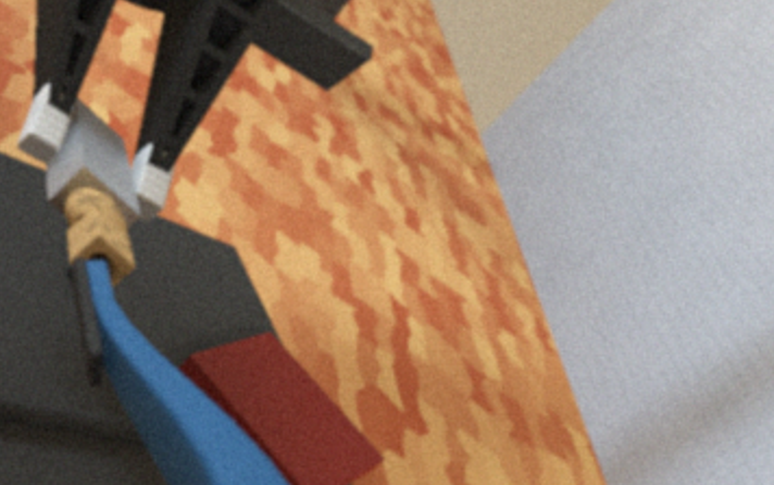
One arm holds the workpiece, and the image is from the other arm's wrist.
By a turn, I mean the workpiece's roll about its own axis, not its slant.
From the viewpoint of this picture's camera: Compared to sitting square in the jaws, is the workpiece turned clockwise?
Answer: yes
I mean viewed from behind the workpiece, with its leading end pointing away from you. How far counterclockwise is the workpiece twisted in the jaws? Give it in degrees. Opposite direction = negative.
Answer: 11
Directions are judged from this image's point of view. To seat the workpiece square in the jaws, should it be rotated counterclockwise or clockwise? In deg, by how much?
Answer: 11° counterclockwise
